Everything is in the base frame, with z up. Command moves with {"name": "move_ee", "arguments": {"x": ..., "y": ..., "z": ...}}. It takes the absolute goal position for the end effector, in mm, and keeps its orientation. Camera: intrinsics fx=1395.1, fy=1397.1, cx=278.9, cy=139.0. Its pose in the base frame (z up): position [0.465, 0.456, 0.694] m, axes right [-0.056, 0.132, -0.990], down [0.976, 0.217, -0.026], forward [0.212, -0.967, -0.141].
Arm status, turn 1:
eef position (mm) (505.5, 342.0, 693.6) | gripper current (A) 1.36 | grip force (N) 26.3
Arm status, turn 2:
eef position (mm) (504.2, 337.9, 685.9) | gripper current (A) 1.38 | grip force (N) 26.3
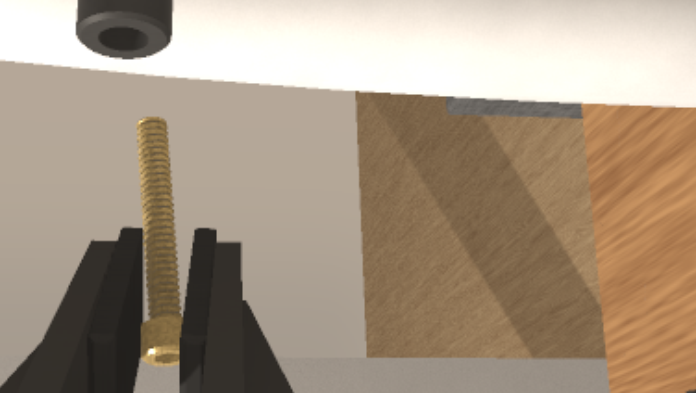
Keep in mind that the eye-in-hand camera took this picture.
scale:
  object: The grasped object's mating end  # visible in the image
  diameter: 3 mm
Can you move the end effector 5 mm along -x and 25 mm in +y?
{"name": "move_ee", "arguments": {"x": 499.2, "y": 362.9, "z": 685.9}}

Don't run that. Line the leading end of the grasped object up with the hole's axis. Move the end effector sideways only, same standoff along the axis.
{"name": "move_ee", "arguments": {"x": 496.2, "y": 348.5, "z": 689.1}}

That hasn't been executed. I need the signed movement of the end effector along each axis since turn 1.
(-1.3, -4.1, -7.7)
